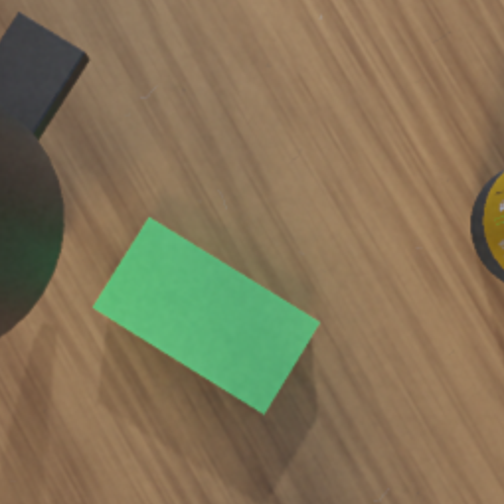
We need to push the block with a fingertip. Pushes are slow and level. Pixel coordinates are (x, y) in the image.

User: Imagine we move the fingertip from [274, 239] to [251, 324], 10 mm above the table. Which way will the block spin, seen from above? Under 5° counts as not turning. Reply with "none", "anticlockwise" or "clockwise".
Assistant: clockwise
